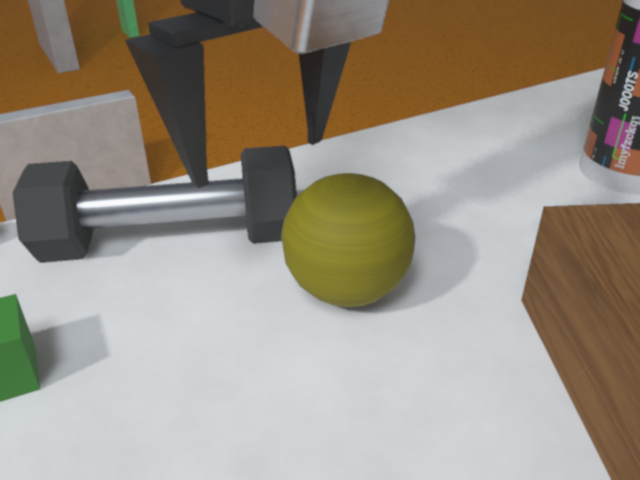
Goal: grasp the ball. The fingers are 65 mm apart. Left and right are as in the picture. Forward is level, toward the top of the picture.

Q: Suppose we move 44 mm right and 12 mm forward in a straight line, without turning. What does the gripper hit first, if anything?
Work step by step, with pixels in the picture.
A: Path of the gripper's tip: [261, 162] to [345, 151]
Height above the table: 81 mm to 81 mm
Nothing is in the way.
Answer: Nothing
